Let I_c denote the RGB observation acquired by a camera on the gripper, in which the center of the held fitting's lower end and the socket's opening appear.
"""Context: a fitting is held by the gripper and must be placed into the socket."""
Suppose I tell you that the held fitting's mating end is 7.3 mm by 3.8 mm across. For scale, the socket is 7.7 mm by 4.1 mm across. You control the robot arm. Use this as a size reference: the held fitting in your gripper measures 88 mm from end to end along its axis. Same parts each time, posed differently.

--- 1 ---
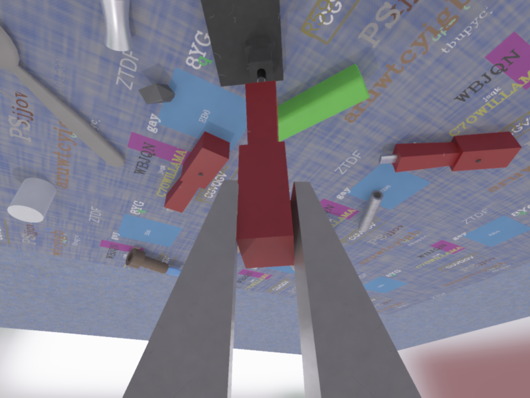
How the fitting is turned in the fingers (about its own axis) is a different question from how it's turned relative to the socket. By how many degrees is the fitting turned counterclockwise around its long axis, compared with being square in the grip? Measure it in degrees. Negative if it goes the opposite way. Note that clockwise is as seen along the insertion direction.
8.4
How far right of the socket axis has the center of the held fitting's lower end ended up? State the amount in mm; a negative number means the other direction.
-0.1
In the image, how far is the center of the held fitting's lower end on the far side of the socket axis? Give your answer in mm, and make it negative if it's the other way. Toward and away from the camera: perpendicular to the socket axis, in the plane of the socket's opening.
0.0
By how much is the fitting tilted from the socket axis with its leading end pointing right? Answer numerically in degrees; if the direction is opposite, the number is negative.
0.0
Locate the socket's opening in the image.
[261, 76]
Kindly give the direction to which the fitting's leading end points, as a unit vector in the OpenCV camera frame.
[-0.03, -0.80, 0.60]

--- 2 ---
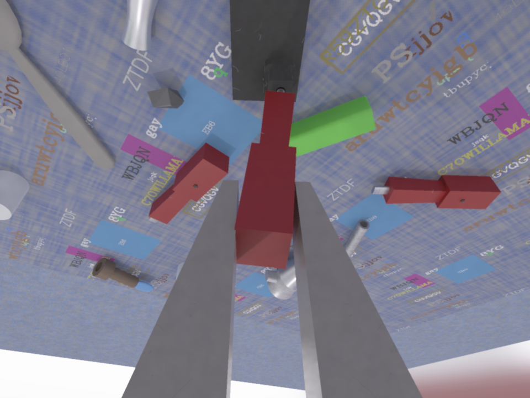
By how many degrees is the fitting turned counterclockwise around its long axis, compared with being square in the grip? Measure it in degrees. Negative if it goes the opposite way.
0.0
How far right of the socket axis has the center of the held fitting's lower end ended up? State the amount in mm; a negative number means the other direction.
0.1
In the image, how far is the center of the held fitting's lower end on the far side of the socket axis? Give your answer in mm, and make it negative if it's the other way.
0.1
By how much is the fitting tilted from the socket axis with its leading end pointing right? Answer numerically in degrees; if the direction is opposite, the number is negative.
6.4
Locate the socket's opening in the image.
[280, 94]
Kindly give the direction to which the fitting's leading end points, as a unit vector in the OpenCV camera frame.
[0.10, -0.74, 0.67]

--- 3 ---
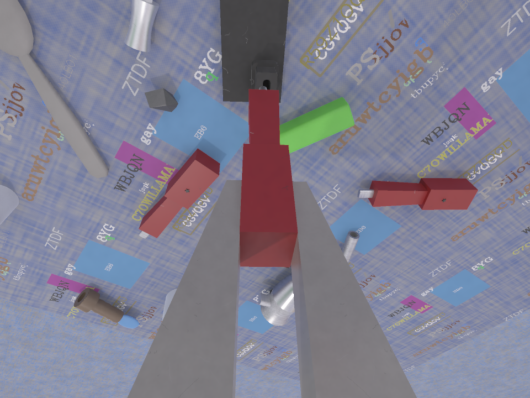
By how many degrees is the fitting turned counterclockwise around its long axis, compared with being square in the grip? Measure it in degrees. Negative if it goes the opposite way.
0.0
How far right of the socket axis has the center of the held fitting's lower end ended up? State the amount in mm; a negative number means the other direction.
-2.5
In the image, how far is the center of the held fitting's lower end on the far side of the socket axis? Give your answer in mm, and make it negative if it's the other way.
-4.2
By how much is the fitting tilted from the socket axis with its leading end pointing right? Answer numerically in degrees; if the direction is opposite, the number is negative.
5.5
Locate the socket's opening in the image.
[266, 86]
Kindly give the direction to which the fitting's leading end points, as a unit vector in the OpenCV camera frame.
[-0.02, -0.75, 0.66]

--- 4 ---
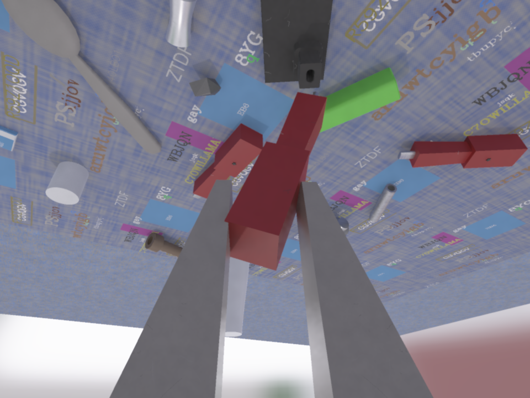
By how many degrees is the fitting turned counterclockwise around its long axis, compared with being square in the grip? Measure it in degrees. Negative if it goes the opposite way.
2.3
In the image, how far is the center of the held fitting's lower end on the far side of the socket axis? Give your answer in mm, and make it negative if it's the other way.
-3.8
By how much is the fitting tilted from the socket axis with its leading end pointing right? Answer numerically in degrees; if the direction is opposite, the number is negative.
17.3
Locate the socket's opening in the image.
[310, 76]
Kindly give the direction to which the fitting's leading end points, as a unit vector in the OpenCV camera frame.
[0.32, -0.71, 0.63]
